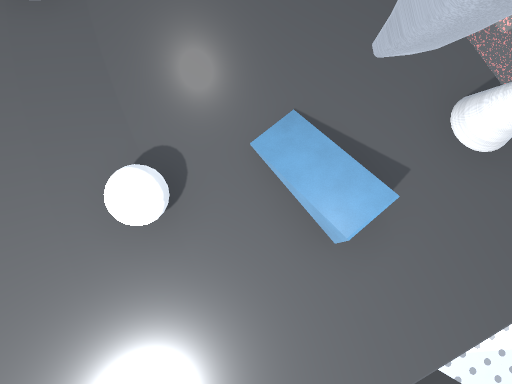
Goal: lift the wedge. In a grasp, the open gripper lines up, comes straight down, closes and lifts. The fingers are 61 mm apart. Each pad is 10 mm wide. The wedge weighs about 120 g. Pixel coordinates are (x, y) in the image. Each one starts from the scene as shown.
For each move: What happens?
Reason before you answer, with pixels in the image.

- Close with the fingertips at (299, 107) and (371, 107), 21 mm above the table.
Way in: clear.
Between the pads: nothing. They close 13 mm short of it.
Answer: The fingers miss it, and close on air.

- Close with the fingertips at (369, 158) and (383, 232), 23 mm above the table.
Way in: clear.
The fingers overlap it by 20 mm from their tips.
They meet a corner or a slope.
That's too steep for friction to hold.
Answer: It slips out as the fingers close.

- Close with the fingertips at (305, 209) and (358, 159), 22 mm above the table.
Way in: clear.
The fingers overlap it by 10 mm from their tips.
Width at the pads: 51 mm
Once gripped, the pads press on it head-on.
Weight: about 120 g
Center of mass: (329, 185), 2 mm horizontally from the middle of where it's gripped
The pads can hold that.
Answer: It's held firmly, and lifts cleanly.

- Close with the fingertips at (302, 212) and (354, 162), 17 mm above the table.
Way in: clear.
The fingers overlap it by 15 mm from their tips.
Width at the pads: 51 mm
Once gripped, the pads press on it head-on.
Weight: about 120 g
Center of mass: (329, 185), 1 mm horizontally from the middle of where it's gripped
The pads can hold that.
Answer: It's held firmly, and lifts cleanly.

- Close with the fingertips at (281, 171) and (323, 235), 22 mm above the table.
Way in: clear.
The fingers overlap it by 10 mm from their tips.
They meet a corner or a slope.
That's too steep for friction to hold.
Answer: It slips out as the fingers close.

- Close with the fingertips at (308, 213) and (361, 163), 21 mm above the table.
Way in: clear.
The fingers overlap it by 12 mm from their tips.
Width at the pads: 51 mm
Once gripped, the pads press on it head-on.
Weight: about 120 g
Center of mass: (329, 185), 5 mm horizontally from the middle of where it's gripped
The pads can hold that.
Answer: It's held firmly, and lifts cleanly.
